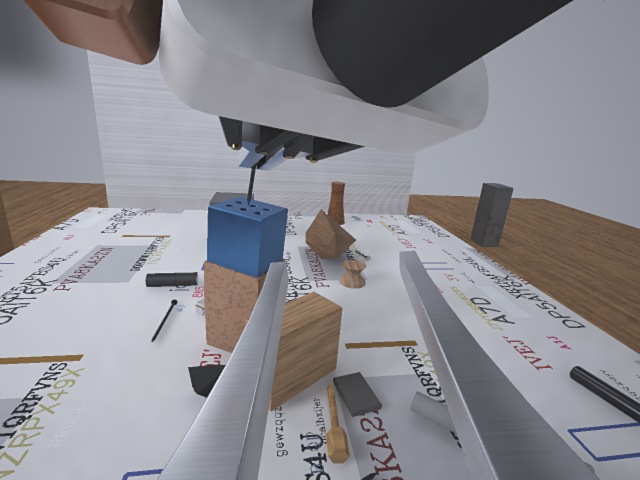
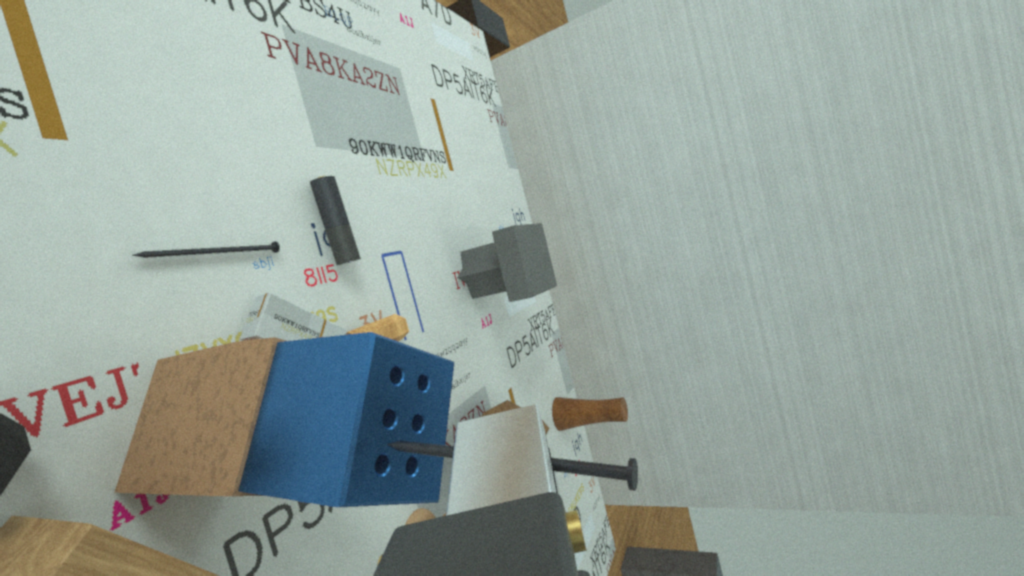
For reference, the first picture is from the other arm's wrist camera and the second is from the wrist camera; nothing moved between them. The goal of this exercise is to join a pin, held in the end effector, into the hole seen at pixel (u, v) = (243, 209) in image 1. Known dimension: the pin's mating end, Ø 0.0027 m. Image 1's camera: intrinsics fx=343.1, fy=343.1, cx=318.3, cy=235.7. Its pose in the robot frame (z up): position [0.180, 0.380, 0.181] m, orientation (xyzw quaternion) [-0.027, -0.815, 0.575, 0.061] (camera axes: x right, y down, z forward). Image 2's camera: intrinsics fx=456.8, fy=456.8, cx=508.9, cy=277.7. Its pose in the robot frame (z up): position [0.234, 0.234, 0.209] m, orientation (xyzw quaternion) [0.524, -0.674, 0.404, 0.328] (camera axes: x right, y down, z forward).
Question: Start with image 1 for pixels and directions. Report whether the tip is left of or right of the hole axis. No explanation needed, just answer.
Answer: right

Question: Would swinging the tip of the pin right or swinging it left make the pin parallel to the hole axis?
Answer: right

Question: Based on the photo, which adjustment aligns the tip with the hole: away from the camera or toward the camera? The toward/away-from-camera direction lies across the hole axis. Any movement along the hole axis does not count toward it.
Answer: away

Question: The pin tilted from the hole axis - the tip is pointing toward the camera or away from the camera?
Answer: toward
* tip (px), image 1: (248, 205)
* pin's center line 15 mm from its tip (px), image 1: (251, 183)
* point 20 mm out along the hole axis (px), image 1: (245, 181)
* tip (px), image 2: (387, 444)
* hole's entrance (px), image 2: (390, 418)
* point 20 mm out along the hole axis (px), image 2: (448, 419)
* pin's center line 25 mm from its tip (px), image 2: (471, 454)
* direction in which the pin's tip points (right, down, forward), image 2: [-0.90, 0.06, 0.44]
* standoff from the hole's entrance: 5.7 mm
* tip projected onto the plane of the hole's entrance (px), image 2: (371, 443)
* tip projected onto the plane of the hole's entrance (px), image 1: (247, 213)

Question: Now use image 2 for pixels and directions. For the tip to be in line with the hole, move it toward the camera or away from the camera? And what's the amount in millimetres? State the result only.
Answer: 5.8 mm away

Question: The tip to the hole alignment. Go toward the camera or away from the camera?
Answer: away

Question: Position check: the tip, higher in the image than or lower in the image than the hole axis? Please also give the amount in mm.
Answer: 6.5 mm lower

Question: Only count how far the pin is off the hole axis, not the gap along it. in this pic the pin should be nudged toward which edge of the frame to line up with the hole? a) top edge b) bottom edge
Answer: a
